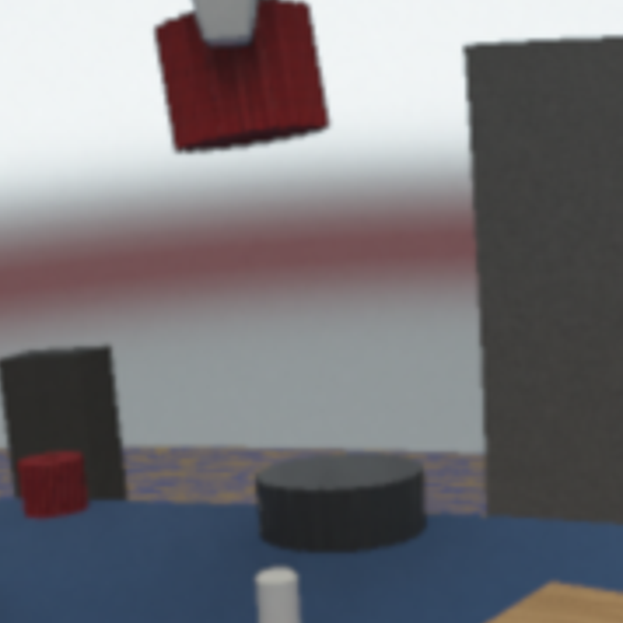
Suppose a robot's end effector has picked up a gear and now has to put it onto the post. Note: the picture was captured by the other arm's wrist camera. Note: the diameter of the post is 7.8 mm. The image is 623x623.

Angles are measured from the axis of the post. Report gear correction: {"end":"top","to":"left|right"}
{"end":"top","to":"right"}
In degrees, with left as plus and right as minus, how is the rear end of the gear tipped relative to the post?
+4°
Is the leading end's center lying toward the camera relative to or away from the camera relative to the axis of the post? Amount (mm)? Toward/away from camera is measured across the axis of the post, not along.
Hard to tell from this view: probably between 8 mm toward and 2 mm away. A closer look or another angle would help.
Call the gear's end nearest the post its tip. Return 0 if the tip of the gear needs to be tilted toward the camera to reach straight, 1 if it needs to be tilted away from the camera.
1
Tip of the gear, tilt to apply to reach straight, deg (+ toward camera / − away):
-3°
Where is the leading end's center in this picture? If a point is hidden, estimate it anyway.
(252, 139)
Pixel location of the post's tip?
(276, 573)
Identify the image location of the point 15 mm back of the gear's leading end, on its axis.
(238, 59)
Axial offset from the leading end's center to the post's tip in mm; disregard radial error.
81 mm
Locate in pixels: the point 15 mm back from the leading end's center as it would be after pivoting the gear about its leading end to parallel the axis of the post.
(245, 57)
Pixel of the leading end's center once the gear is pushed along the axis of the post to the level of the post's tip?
(287, 573)
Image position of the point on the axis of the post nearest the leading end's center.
(239, 140)
